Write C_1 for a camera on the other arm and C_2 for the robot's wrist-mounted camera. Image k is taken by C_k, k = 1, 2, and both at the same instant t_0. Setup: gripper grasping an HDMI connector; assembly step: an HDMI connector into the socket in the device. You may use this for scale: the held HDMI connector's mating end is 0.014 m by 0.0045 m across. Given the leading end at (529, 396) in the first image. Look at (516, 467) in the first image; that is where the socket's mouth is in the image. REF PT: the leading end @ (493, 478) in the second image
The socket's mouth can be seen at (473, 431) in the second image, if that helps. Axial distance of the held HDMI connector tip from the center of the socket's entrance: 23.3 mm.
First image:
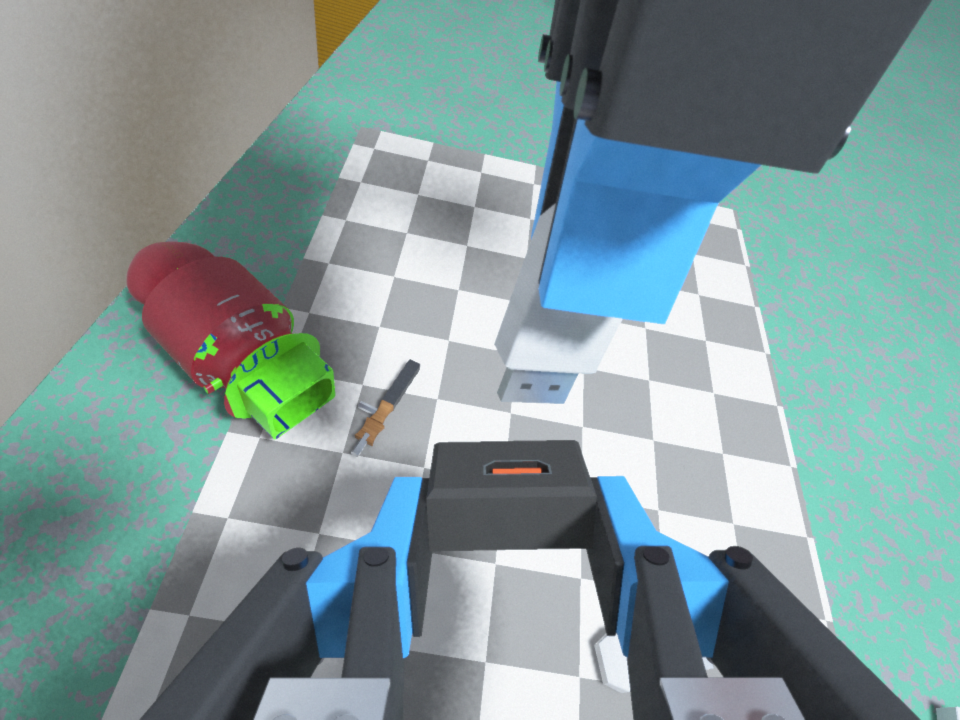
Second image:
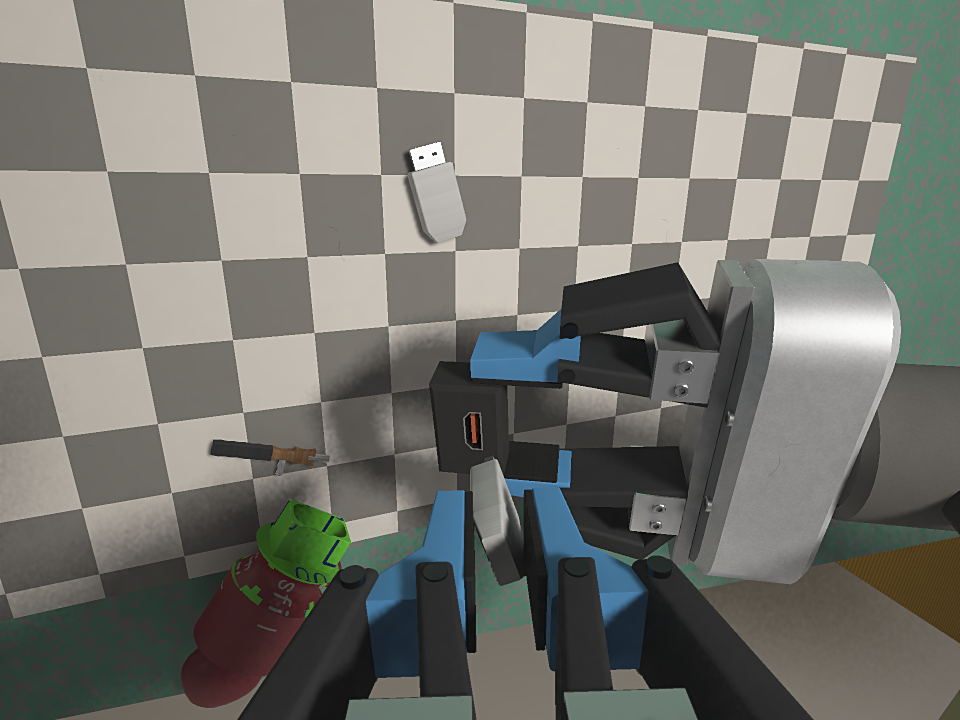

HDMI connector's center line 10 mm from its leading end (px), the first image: (546, 356)
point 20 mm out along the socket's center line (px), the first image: (518, 389)
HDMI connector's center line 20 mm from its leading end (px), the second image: (496, 512)
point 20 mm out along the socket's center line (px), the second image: (460, 471)
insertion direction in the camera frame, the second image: [0.17, -0.52, 0.84]
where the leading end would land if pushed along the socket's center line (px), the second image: (504, 429)
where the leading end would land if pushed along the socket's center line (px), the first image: (526, 494)

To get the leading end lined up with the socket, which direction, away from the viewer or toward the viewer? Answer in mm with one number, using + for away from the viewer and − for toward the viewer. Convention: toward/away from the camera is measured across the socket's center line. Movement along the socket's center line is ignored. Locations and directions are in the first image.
10.4

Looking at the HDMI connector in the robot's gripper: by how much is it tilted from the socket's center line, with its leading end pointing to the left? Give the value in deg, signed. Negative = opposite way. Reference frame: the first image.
18

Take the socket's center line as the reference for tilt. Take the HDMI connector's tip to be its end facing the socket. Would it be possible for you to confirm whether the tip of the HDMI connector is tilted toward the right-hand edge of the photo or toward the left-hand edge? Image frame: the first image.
It is tilted toward the left-hand edge.

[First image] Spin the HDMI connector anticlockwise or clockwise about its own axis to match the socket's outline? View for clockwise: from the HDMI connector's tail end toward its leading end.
clockwise

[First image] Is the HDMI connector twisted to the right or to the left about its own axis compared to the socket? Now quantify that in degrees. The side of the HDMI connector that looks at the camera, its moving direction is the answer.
18° right

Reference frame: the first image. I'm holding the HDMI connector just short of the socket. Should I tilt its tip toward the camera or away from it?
Toward the camera.

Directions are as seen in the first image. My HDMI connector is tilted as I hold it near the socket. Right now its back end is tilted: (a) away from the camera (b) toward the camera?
b

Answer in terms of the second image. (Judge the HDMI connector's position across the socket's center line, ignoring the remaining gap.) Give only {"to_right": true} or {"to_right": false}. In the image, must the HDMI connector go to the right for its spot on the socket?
{"to_right": false}

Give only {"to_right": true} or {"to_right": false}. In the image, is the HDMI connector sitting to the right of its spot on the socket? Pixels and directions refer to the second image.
{"to_right": true}
